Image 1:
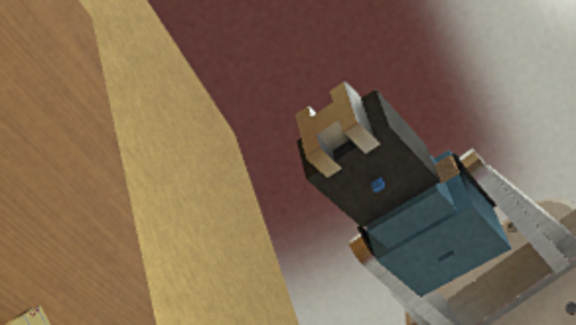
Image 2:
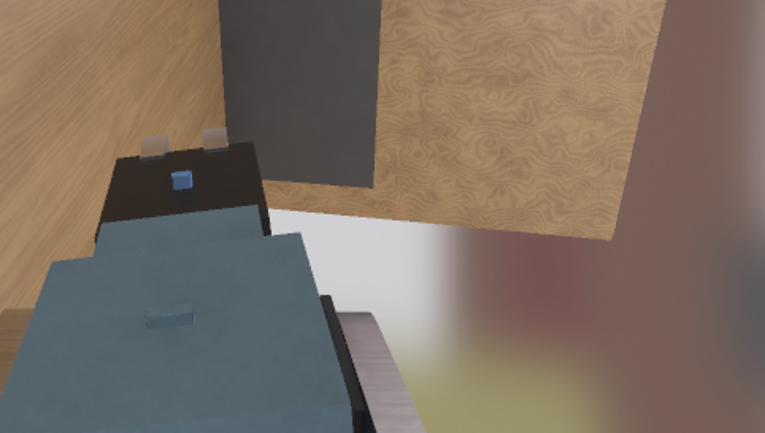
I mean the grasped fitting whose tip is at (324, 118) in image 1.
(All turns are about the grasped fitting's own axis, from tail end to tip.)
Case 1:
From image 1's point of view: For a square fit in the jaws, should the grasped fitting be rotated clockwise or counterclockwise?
counterclockwise
